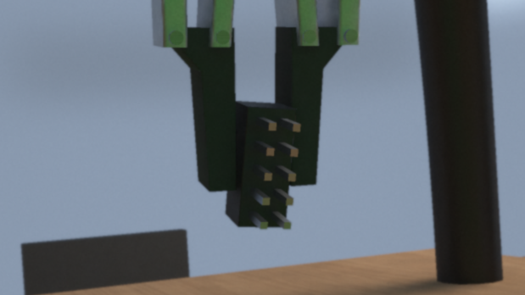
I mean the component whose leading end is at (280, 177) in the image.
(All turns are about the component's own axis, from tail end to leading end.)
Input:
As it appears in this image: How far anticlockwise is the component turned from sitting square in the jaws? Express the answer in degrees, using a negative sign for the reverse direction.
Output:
-5.2
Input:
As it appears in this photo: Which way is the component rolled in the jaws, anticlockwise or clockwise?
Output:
Clockwise
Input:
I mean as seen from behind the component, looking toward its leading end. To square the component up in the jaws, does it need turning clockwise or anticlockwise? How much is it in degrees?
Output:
Clockwise, 5.2°
